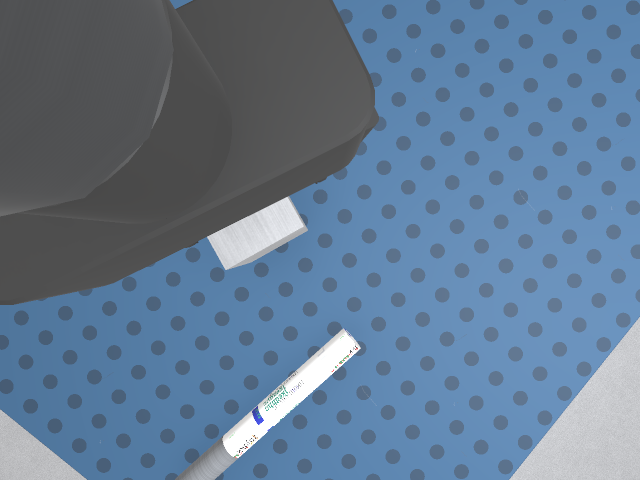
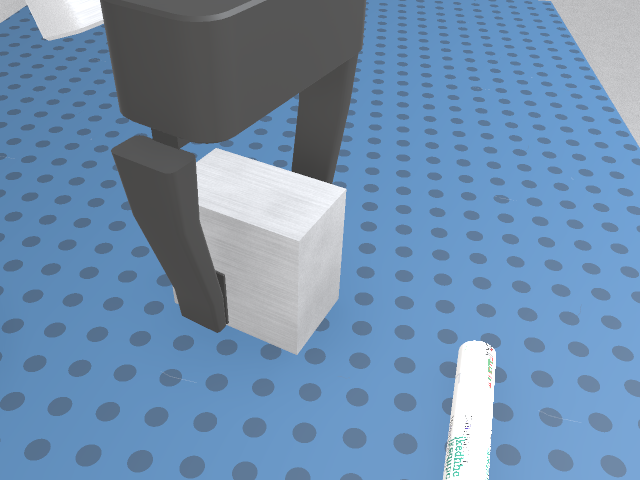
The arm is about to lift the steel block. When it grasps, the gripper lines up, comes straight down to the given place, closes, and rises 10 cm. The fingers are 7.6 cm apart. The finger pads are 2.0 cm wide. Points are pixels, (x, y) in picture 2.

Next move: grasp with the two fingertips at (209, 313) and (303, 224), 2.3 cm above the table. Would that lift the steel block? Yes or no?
Yes
